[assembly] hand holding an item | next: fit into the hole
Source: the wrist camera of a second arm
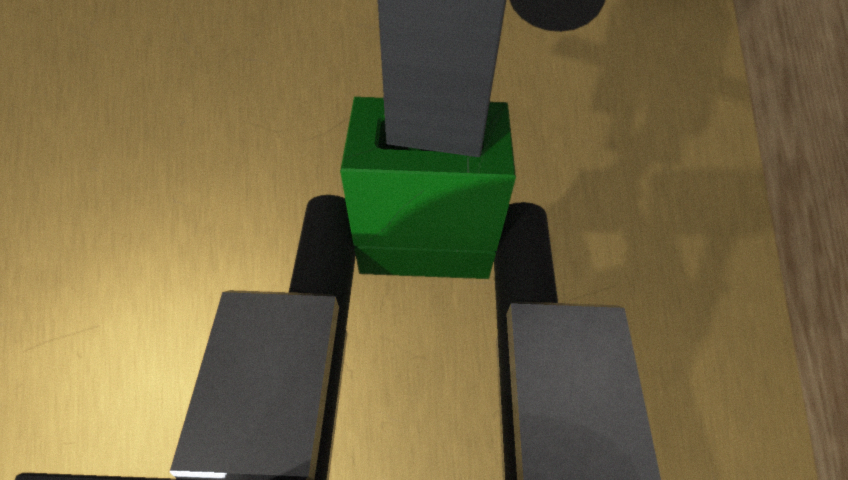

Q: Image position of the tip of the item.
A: (435, 137)

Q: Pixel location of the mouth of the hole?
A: (429, 133)

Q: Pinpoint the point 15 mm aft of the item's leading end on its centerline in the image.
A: (439, 74)

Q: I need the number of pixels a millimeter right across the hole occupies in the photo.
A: 4.9

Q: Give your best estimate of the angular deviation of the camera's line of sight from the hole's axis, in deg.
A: 47.9

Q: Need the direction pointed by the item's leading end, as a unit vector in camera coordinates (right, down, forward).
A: [-0.02, 0.57, 0.82]

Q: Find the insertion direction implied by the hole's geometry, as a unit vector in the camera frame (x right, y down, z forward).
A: [-0.02, 0.57, 0.82]

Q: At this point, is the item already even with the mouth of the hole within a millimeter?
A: yes

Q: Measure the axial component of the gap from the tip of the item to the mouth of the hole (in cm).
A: 0.01

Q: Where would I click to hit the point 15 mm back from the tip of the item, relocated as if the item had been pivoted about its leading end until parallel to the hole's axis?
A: (439, 74)

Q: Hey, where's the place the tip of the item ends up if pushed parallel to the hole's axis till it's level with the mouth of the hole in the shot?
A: (435, 138)

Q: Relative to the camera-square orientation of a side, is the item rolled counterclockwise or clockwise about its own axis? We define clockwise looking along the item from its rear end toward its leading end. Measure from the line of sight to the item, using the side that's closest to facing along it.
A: clockwise

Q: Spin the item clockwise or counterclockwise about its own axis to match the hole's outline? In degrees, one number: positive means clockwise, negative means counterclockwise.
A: -8.3

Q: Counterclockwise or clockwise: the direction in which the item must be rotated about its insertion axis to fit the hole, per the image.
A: counterclockwise

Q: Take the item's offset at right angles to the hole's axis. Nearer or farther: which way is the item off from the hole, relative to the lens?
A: Nearer

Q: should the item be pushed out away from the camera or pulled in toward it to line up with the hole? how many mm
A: pushed out away from the camera, 1.5 mm
